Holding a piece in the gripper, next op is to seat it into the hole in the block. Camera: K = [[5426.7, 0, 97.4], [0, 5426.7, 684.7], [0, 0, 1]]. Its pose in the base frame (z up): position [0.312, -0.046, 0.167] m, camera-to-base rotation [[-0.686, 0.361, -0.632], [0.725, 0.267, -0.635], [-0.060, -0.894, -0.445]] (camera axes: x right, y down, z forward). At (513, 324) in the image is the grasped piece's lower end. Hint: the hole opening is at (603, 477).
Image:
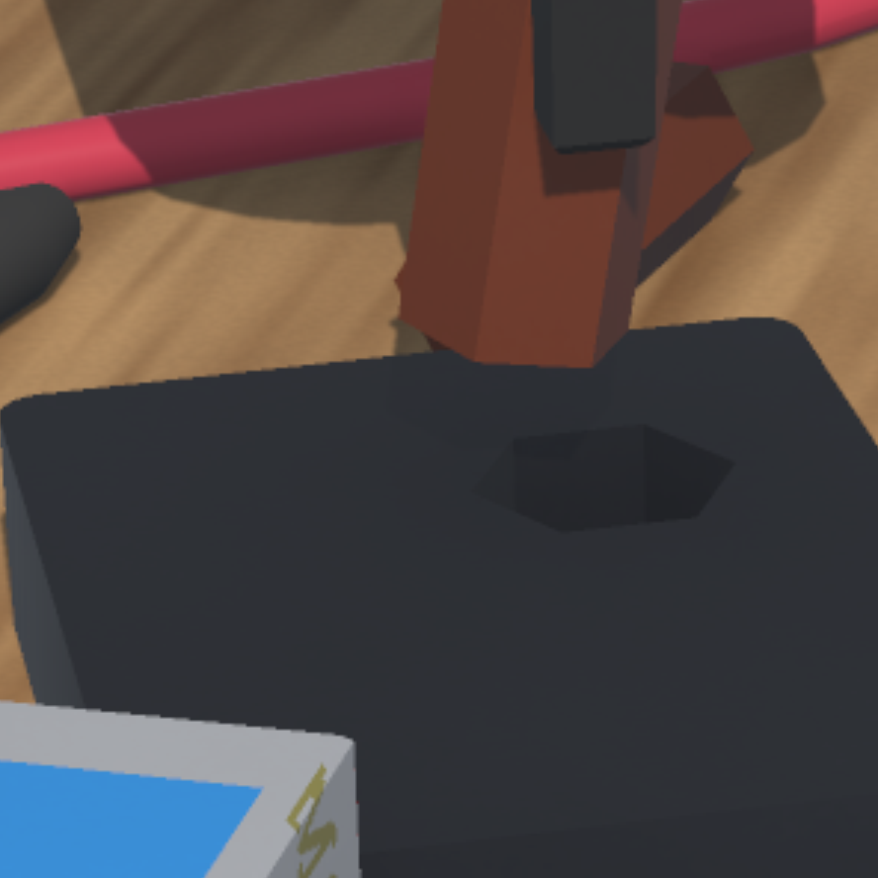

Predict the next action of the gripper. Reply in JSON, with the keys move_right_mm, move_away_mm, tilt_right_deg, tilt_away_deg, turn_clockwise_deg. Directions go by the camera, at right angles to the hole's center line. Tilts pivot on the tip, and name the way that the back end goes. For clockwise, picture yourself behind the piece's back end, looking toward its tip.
{"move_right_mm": 5.7, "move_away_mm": 0.7, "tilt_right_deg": -10, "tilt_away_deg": -1, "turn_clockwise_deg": -1}

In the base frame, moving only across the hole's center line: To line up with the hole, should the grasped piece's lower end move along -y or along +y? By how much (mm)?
+y, 3.9 mm

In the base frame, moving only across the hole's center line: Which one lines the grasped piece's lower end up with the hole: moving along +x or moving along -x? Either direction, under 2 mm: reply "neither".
-x

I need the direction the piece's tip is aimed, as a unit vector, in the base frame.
[0.12, -0.12, -0.99]

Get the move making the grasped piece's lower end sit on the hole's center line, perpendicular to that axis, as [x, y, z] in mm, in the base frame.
[-4.2, 3.9, 0.0]

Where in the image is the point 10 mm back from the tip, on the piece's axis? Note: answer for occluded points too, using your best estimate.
(535, 182)

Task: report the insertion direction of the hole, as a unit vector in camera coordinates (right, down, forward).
[0.06, 0.89, 0.44]

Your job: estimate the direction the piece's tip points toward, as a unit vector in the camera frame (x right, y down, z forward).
[-0.11, 0.89, 0.44]

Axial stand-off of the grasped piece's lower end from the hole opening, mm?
11.6 mm

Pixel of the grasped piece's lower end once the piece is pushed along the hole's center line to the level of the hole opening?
(518, 483)

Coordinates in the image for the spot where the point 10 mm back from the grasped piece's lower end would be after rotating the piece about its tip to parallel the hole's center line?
(509, 182)

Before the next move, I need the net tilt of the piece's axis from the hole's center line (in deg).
10°
